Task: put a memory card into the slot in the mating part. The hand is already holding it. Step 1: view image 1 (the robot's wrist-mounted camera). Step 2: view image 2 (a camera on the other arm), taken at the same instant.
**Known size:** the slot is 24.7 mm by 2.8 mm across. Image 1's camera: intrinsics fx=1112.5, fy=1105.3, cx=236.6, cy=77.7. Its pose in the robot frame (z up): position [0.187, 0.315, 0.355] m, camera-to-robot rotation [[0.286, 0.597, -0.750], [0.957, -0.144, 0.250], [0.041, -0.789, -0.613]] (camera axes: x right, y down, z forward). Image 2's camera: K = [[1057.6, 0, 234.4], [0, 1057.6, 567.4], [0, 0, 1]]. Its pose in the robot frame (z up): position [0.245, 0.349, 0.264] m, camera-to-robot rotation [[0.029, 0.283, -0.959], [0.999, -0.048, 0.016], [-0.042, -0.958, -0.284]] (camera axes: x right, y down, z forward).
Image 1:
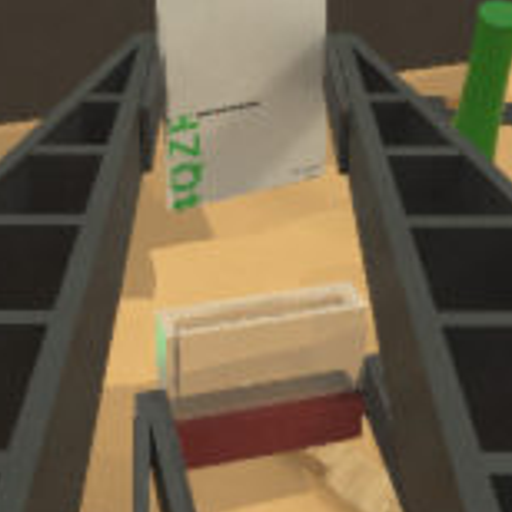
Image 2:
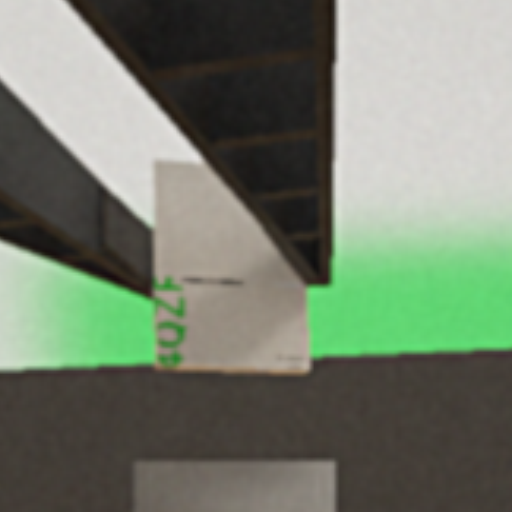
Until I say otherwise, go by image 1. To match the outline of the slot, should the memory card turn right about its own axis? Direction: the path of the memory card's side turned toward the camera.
No
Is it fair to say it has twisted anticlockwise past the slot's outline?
Yes
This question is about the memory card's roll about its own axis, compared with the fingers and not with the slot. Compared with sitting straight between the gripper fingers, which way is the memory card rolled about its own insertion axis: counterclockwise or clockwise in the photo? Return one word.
counterclockwise
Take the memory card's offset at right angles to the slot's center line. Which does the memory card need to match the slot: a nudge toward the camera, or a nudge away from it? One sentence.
It needs a nudge toward the camera.
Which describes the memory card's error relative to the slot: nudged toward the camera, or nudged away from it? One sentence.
It's nudged away from the camera.
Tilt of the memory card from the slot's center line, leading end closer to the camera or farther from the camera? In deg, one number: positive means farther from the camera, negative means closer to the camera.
-1
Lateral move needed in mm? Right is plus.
2.1 mm
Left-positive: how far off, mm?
2.1 mm
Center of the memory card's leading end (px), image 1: (247, 191)
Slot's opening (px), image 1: (262, 308)
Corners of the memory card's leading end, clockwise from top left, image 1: (166, 207), (317, 171), (324, 176), (173, 212)
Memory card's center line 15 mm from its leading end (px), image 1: (245, 90)
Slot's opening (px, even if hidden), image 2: (234, 464)
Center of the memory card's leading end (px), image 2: (232, 369)
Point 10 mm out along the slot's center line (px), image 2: (234, 397)
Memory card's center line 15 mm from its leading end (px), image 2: (231, 273)
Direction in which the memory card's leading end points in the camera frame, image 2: [0.02, 1.00, -0.05]
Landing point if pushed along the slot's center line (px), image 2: (232, 469)
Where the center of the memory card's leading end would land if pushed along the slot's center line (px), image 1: (247, 286)
